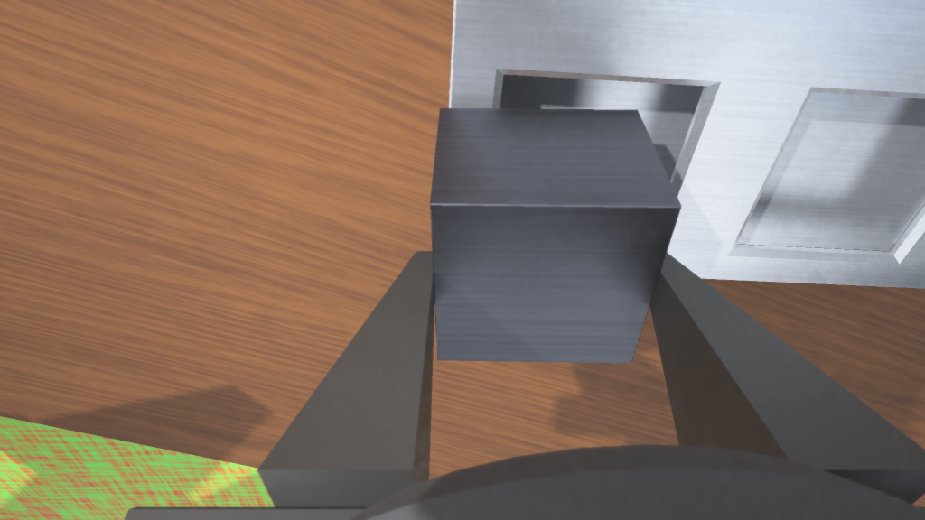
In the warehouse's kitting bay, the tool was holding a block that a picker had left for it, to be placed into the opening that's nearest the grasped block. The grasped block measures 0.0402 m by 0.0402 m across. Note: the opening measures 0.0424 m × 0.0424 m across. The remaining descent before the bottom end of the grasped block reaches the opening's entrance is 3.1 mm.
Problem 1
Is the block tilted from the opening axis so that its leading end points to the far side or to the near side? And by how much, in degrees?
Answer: 0°
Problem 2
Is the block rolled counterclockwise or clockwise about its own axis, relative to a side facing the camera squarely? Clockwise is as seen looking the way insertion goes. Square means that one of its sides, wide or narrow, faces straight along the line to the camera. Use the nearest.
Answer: clockwise
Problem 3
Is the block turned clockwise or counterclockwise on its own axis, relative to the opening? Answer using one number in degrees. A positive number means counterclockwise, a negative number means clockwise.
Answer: 3
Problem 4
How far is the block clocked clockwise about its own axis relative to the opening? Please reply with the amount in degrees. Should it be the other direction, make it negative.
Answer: -3
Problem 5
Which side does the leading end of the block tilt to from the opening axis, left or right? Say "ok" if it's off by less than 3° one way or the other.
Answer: ok
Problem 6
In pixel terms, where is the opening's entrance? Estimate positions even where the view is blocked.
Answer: (586, 172)
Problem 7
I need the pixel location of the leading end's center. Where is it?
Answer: (530, 190)
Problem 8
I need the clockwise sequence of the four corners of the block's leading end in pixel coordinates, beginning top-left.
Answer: (439, 107), (637, 109), (604, 257), (444, 255)
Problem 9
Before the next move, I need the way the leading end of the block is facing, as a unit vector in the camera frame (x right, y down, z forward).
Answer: [0.02, -0.67, 0.75]
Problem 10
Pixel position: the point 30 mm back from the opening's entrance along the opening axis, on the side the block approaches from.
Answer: (612, 258)
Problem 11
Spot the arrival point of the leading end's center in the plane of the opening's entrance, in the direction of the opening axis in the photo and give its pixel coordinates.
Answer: (529, 182)
